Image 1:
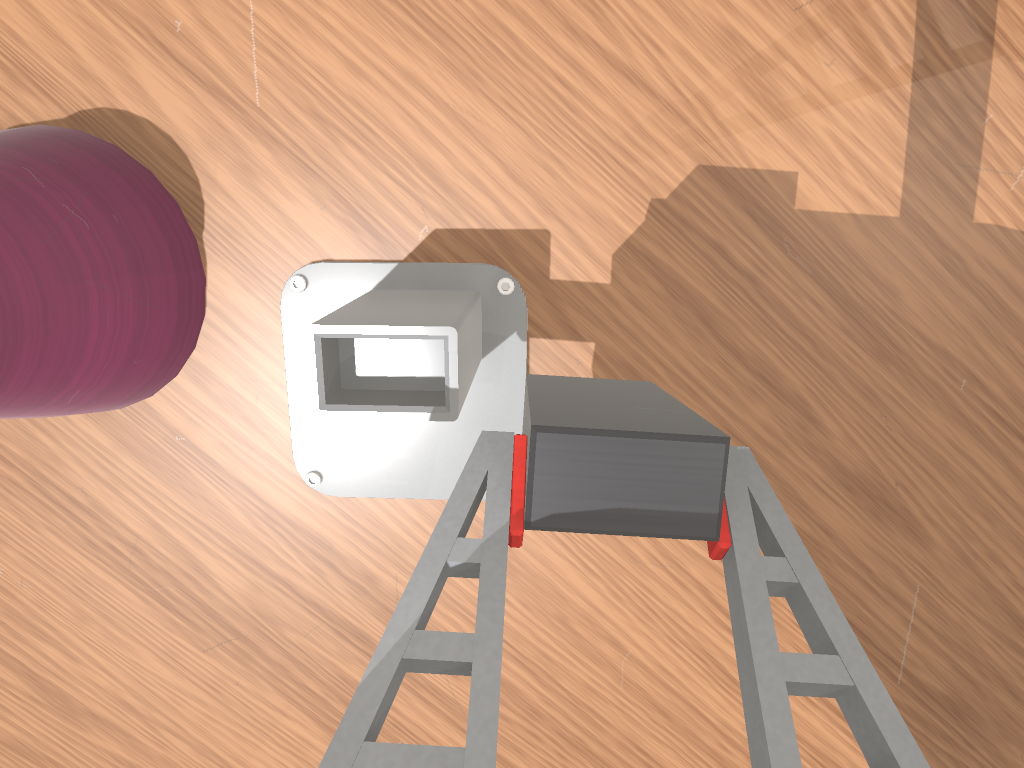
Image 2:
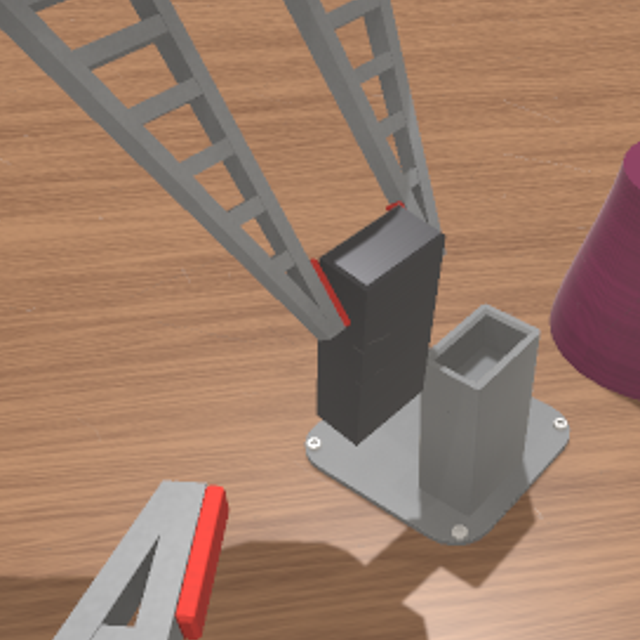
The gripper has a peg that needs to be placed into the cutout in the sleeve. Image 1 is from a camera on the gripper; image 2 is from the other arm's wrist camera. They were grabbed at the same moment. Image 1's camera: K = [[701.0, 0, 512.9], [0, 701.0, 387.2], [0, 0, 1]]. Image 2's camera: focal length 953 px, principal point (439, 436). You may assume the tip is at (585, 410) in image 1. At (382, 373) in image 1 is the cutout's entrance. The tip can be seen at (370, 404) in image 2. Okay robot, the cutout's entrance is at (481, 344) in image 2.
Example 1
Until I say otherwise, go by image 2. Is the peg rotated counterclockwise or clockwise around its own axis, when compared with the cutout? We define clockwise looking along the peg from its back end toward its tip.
clockwise
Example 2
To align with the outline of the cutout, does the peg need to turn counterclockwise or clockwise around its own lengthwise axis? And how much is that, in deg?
3.0° counterclockwise
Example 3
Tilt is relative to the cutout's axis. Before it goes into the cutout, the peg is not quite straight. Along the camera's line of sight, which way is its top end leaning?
Toward the camera
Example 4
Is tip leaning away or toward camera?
away
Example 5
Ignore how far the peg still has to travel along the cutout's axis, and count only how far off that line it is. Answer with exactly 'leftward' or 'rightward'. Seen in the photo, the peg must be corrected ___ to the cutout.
rightward
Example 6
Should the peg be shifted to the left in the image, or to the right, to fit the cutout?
It should be shifted to the right.
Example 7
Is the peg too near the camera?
Yes
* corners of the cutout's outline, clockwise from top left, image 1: (319, 338), (443, 340), (444, 408), (324, 405)
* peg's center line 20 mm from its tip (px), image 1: (598, 433)
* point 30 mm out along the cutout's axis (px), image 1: (337, 423)
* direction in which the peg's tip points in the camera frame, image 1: [0.01, -0.14, 0.99]
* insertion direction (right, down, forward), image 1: [0.05, -0.27, 0.96]
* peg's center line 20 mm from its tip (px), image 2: (375, 346)
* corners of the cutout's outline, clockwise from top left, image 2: (433, 357), (486, 311), (528, 331), (476, 380)
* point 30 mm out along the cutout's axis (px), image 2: (489, 247)
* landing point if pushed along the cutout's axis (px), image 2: (370, 420)
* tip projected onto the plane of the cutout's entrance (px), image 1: (584, 402)
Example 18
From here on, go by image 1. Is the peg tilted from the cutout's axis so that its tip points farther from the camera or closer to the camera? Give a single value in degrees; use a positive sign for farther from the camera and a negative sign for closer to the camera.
8.0
